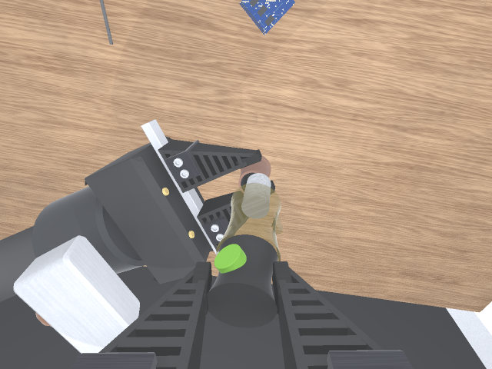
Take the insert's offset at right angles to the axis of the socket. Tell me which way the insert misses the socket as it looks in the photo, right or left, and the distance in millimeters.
Right, 3 millimeters

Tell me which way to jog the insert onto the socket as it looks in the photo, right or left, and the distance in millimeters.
Left, 3 millimeters

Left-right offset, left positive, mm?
-3 mm

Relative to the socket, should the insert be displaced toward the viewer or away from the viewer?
Away from the viewer

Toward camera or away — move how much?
2 mm away from the camera.

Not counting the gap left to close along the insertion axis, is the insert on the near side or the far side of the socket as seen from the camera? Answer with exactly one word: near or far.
near

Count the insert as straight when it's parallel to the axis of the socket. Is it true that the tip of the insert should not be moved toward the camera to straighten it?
Yes

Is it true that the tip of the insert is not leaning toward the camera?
No
